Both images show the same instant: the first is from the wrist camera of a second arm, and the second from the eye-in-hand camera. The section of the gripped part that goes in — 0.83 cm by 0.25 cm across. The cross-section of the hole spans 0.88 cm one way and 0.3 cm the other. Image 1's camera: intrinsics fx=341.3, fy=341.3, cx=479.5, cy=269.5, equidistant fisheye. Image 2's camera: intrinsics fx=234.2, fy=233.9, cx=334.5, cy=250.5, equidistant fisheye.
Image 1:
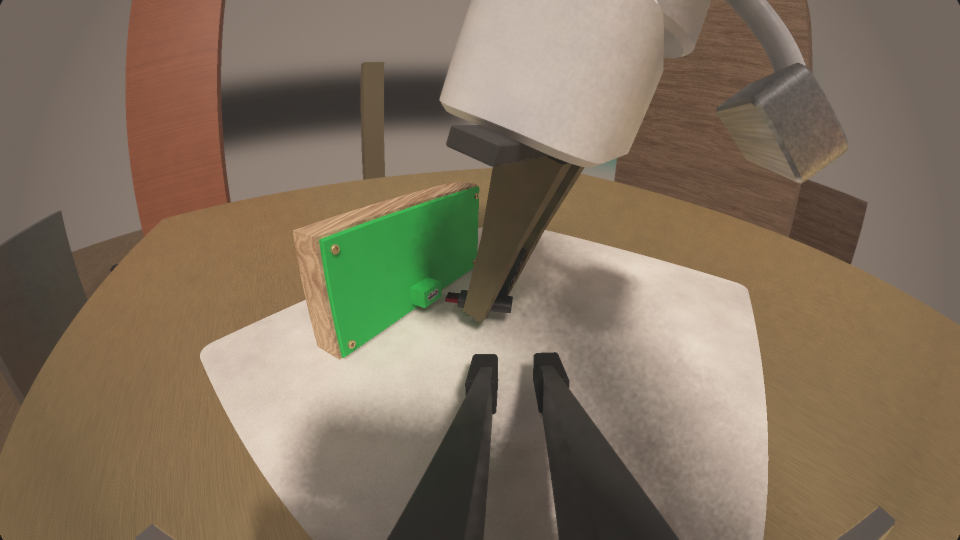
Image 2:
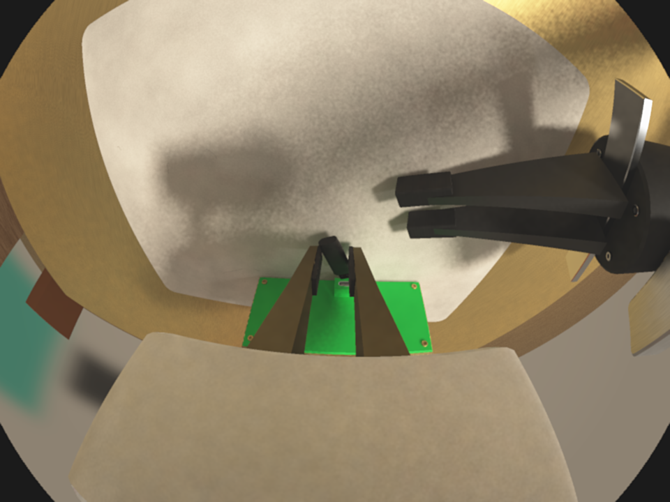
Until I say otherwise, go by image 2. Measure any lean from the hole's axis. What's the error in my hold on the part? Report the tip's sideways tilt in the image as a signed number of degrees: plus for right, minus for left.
20°
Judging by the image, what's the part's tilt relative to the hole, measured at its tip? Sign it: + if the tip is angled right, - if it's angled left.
20°
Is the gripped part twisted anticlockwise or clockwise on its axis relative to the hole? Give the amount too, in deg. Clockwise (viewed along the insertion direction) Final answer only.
0 deg
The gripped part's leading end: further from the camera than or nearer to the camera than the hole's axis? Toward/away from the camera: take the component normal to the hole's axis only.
nearer
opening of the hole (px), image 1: (433, 294)
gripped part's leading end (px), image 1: (446, 296)
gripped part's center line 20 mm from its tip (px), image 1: (484, 301)
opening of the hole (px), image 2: (345, 283)
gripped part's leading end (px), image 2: (346, 277)
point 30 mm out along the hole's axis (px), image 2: (347, 254)
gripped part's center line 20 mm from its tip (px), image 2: (336, 257)
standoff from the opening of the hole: 9.2 mm
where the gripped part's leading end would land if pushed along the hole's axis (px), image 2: (345, 285)
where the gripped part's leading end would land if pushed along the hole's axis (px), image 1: (433, 292)
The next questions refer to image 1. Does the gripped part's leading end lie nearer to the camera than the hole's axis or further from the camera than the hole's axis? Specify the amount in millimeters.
0.8 mm nearer
